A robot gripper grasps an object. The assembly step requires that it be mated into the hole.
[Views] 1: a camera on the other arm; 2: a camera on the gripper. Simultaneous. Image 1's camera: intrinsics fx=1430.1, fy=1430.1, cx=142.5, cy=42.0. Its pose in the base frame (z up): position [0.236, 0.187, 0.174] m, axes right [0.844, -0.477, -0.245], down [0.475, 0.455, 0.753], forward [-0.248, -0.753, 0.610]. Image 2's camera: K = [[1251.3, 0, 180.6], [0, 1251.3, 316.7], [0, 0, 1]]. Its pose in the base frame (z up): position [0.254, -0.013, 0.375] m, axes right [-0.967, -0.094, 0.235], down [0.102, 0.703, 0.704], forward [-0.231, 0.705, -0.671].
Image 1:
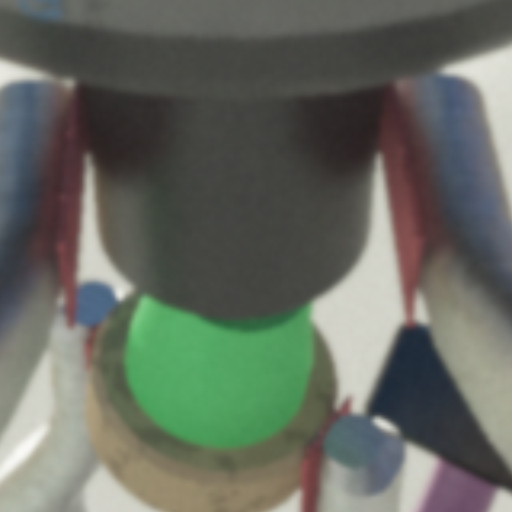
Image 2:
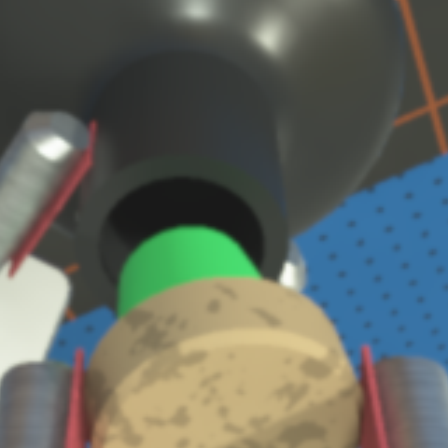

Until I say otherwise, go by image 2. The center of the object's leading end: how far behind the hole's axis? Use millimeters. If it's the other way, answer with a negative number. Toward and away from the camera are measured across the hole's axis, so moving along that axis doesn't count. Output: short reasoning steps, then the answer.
Image 2: leading end at (184, 283), hole at (181, 248)
Image 1: leading end at (239, 269), hole at (232, 212)
Let g be the gap along the axis, d the offset away from image 2's camera, and s the offset to the right in image 2
s ≈ 0.4 mm
In image 2 it looks 3.9 mm out along the axis: 0.56 g + 0.83 d = 3.9
In image 1 it looks 0.7 mm across the axis (right is positive): -0.51 d - 0.86 s = 0.7
Solving: g = 10.0 mm, d = -2.0 mm
Answer: -2.0
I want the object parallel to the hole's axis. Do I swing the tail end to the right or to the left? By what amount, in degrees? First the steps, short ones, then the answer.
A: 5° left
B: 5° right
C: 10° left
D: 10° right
Leading end at (184, 283)
20 mm back along its center line: (217, 395)
If it were straight, that would be at (184, 397)
The difference has a component of 33.1 px to the right
At about 9.82 px/mm, that's 33.1 / 9.82 = 3.4 mm
Its tail end leans asin(3.4 / 20) = 10° that way, so its leading end points to the left
Answer: C
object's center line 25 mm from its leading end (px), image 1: (207, 403)
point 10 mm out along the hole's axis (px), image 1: (232, 284)
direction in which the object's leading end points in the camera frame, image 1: [0.10, -0.71, -0.69]
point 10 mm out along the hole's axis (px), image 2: (181, 297)
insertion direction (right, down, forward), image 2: [0.00, -0.61, 0.80]
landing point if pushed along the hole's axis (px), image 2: (184, 235)
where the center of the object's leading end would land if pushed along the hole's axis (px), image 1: (239, 199)
